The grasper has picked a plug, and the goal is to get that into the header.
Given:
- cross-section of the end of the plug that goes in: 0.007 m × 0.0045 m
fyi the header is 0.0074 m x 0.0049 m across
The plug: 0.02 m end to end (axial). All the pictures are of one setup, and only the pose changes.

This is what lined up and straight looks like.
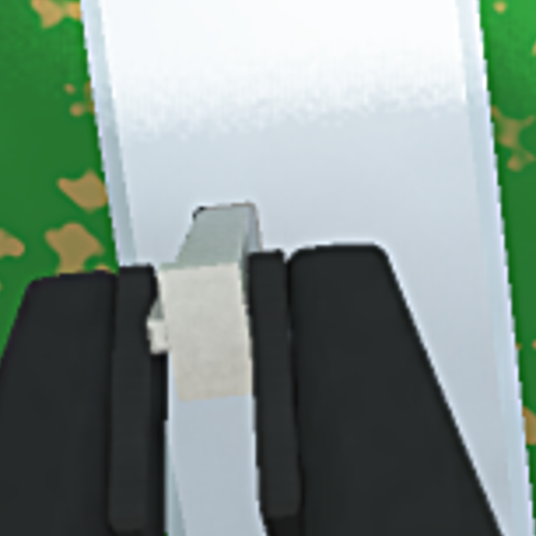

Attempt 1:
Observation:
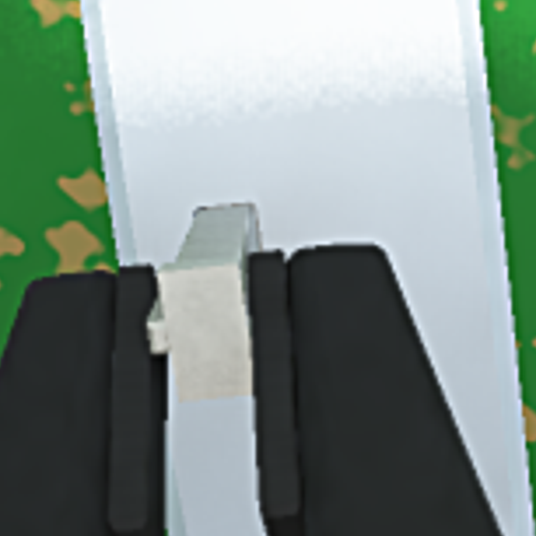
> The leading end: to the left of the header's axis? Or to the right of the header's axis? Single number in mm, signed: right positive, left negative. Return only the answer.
0.0
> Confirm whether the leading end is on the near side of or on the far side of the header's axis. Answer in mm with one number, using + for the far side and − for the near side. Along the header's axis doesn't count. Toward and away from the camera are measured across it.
-0.1
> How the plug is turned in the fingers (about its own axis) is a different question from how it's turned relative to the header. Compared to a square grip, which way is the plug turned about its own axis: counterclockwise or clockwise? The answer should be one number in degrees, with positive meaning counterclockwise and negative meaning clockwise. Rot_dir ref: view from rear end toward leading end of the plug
0.0
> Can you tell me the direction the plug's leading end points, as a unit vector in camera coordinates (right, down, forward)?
[-0.07, -0.06, 1.00]

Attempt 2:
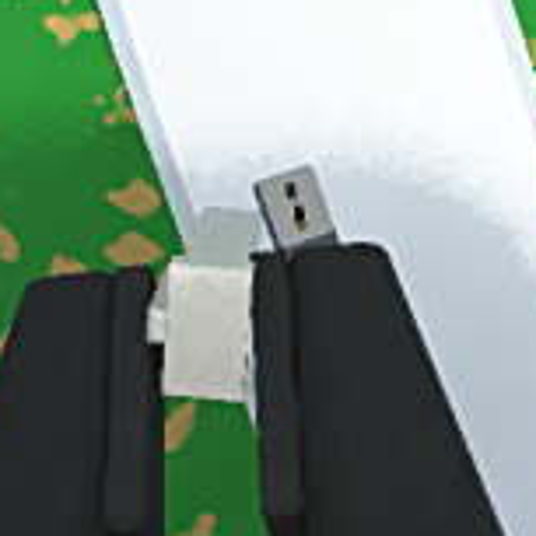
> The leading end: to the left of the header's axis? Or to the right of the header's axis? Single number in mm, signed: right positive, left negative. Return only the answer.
-5.2
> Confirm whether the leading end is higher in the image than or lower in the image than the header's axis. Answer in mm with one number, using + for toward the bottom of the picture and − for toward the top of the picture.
2.6
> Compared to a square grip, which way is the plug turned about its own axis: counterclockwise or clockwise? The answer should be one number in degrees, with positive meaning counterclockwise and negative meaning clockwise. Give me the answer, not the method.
-12.3
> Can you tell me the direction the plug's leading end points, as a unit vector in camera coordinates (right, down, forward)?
[-0.07, -0.06, 1.00]

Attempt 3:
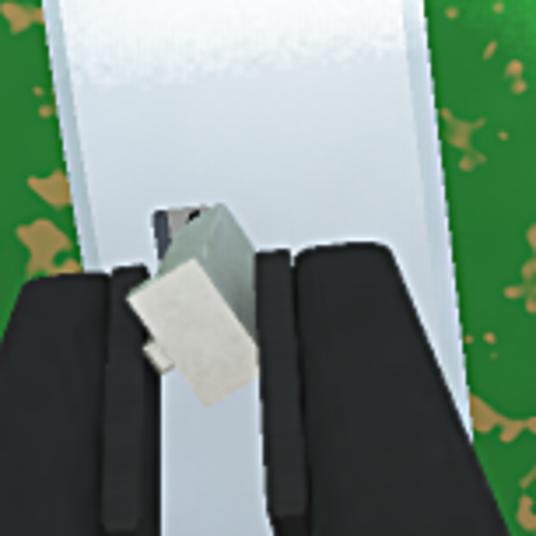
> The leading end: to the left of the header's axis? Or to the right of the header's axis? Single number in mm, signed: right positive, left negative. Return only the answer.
2.7
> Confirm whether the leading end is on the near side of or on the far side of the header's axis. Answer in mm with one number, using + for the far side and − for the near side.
-2.3
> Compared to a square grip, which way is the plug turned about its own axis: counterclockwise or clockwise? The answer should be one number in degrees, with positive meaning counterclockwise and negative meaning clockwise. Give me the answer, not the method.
26.0
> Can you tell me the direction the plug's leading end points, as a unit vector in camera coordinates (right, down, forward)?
[-0.07, -0.06, 1.00]

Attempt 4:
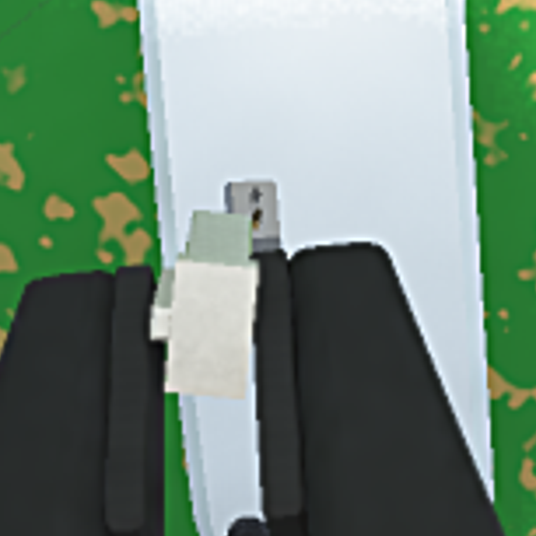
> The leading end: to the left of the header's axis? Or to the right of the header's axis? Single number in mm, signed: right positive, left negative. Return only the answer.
-1.4
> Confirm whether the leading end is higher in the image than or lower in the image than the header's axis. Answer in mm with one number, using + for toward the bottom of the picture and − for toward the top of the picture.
-2.3
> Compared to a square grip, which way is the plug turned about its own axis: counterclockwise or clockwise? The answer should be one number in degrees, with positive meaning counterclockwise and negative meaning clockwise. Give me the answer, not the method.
-13.7
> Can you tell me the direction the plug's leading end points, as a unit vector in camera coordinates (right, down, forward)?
[-0.12, -0.03, 0.99]

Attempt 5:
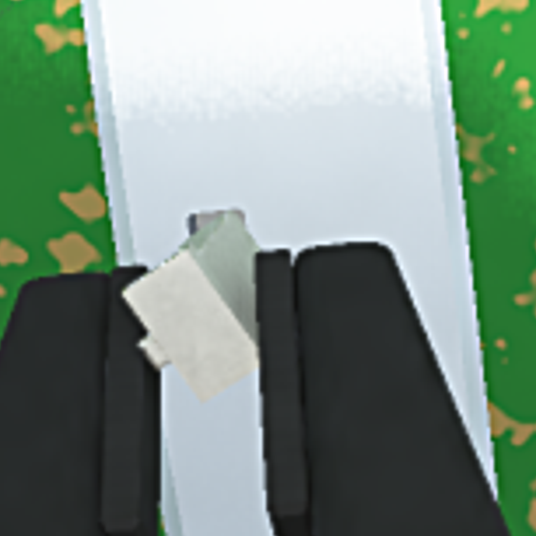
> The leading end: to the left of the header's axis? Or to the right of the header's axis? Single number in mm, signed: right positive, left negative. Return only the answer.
1.6
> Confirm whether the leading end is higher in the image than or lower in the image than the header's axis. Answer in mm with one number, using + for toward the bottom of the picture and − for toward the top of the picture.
-1.8
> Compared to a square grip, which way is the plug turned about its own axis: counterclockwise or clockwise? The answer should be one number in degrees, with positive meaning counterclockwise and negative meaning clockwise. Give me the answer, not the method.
27.6
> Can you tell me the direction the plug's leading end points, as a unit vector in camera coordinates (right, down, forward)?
[-0.01, -0.01, 1.00]
